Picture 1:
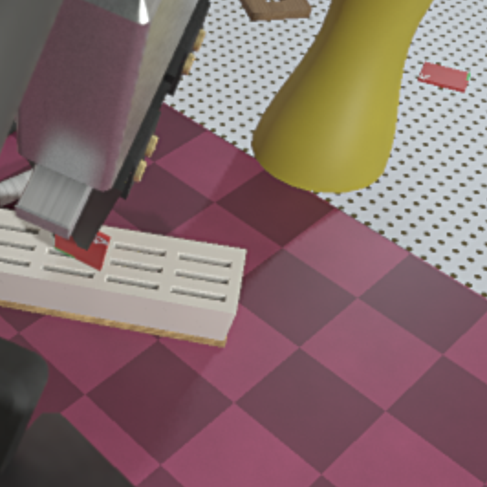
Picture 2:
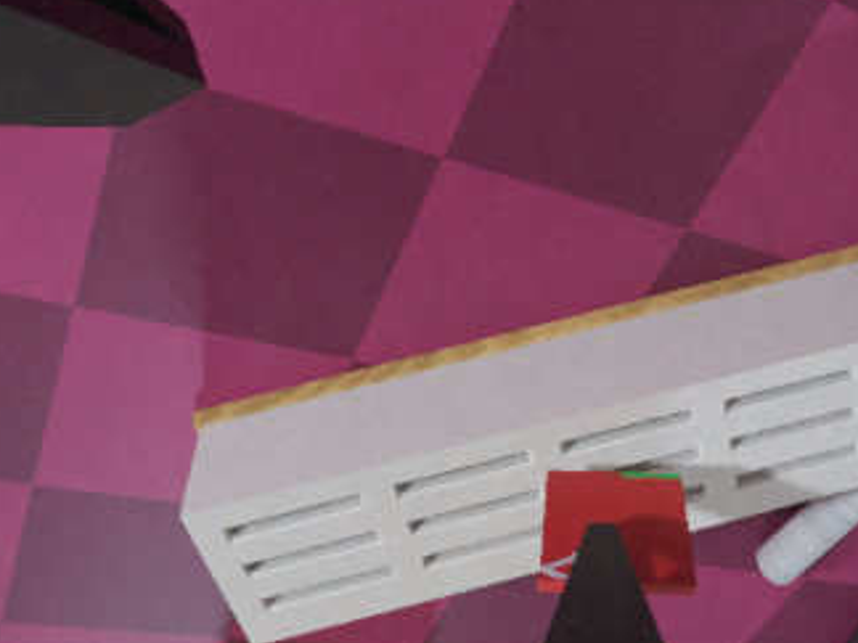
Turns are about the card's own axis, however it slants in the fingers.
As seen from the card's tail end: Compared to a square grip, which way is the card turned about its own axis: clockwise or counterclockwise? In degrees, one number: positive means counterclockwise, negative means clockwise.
-3
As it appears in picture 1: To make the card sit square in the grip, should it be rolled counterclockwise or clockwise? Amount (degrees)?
3° counterclockwise
